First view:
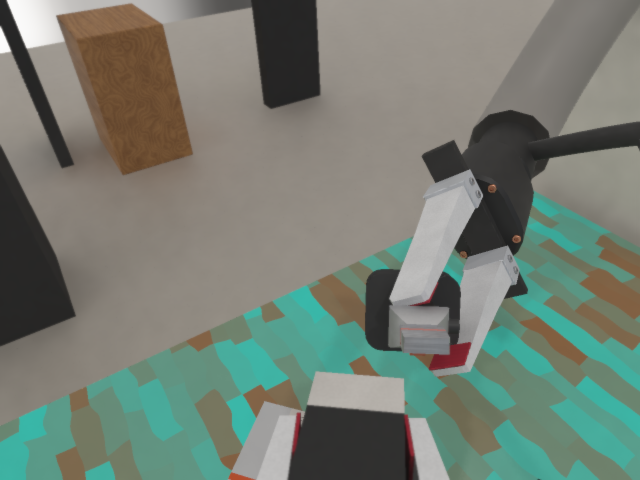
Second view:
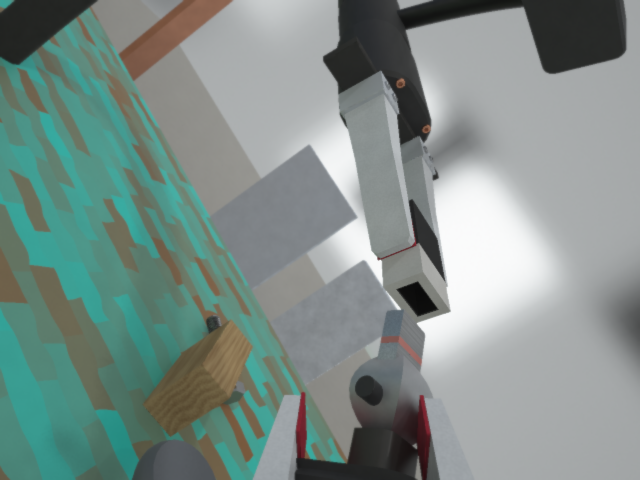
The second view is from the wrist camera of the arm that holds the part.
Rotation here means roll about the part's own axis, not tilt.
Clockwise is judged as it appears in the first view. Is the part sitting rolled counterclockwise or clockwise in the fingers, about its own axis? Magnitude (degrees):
clockwise, 31 degrees
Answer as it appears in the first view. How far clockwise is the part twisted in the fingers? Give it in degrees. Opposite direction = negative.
31
